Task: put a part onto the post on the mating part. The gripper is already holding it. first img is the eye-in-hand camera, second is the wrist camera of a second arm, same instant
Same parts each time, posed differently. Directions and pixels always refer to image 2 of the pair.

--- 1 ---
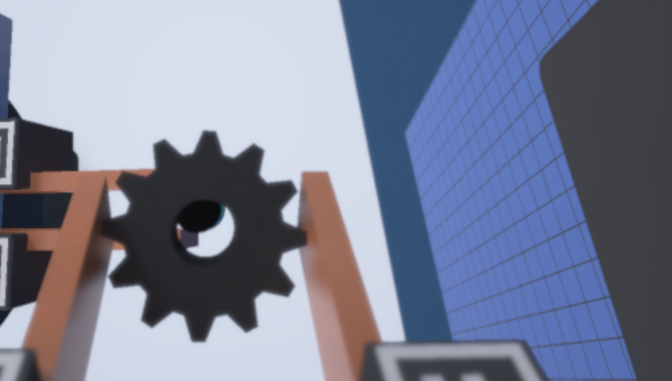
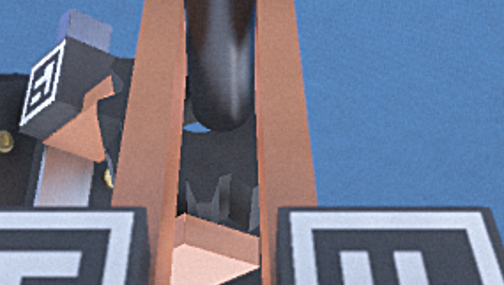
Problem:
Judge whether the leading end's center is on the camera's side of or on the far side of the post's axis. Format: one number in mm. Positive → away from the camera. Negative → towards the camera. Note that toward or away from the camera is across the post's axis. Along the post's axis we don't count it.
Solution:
1.9
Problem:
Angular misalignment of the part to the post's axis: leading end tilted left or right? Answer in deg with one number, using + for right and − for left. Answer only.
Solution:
1.4
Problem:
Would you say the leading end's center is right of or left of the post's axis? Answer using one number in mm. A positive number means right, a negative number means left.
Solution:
-3.6
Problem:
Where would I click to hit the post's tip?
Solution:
[221, 104]

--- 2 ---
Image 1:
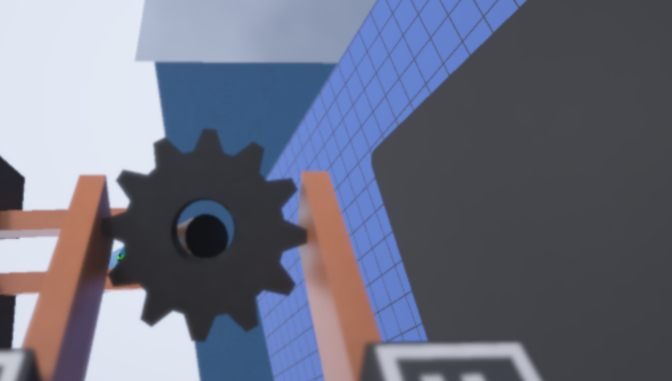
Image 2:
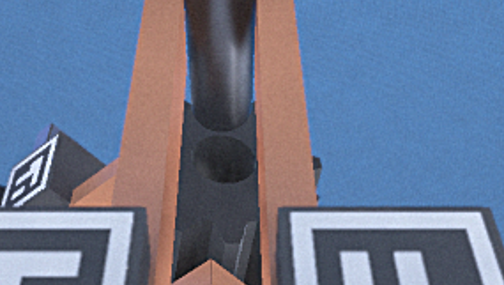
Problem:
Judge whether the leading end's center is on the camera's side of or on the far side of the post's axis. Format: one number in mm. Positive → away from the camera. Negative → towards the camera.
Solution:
-3.9
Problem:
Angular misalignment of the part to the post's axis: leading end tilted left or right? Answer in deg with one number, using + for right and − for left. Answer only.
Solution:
8.8
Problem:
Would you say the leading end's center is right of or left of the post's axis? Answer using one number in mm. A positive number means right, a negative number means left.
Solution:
0.1
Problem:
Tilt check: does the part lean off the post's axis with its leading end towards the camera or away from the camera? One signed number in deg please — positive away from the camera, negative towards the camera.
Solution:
19.3
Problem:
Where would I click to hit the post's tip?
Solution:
[221, 104]

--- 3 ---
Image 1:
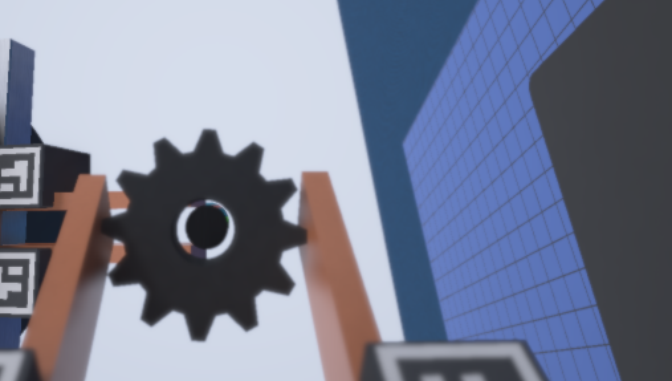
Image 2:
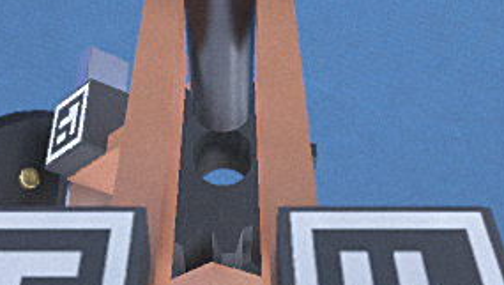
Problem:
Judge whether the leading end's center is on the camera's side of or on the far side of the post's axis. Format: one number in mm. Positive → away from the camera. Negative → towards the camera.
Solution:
0.0
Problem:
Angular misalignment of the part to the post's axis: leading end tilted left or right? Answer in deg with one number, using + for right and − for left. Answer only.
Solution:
0.0
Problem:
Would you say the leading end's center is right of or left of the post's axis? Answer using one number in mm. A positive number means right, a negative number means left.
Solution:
0.0
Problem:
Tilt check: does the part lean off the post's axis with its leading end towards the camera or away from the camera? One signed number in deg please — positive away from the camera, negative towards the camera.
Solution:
0.0
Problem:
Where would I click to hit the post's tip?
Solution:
[221, 104]

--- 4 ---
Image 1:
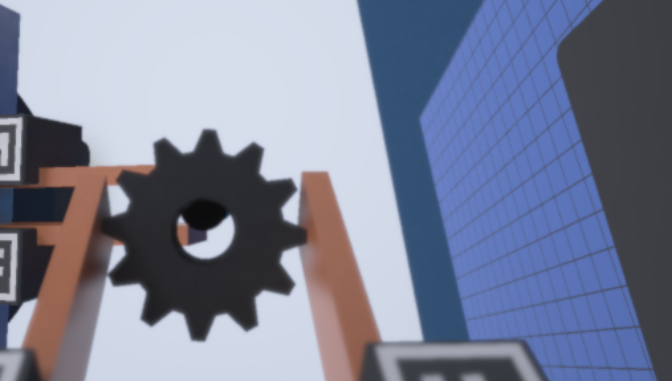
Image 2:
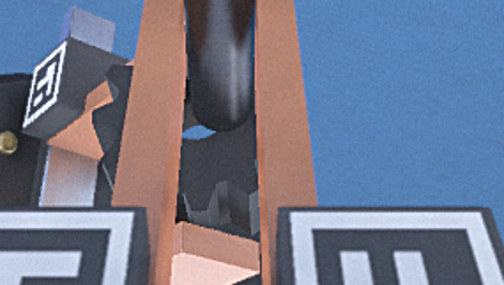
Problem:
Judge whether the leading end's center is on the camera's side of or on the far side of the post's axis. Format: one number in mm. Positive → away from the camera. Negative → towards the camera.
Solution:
0.7
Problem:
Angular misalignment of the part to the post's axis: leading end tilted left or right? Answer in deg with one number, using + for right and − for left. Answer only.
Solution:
-2.4
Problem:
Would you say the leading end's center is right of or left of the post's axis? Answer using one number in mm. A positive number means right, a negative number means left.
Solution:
-4.3
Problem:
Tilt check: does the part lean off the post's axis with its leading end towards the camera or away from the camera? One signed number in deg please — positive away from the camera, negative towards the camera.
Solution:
-1.4
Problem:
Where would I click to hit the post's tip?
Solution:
[221, 104]

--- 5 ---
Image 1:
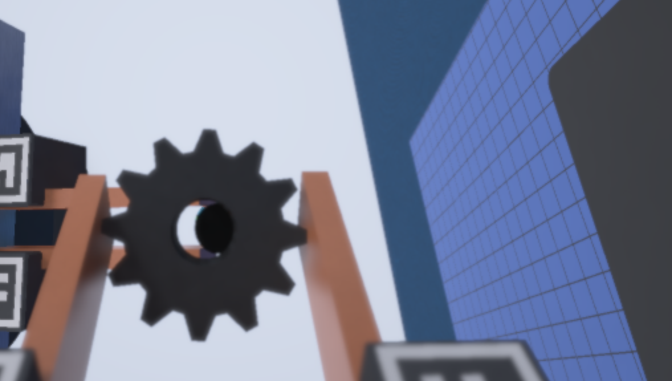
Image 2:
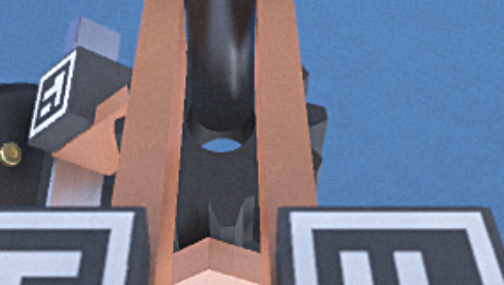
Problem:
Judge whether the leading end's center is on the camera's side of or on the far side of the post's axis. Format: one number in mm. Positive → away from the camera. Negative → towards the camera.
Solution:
-2.7
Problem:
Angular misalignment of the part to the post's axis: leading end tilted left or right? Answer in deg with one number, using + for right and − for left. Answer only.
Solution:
0.0
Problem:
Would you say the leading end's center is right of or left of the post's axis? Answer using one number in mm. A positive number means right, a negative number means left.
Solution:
-0.2
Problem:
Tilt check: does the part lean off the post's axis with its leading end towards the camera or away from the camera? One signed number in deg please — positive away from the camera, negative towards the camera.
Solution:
0.0
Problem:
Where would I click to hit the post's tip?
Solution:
[221, 104]
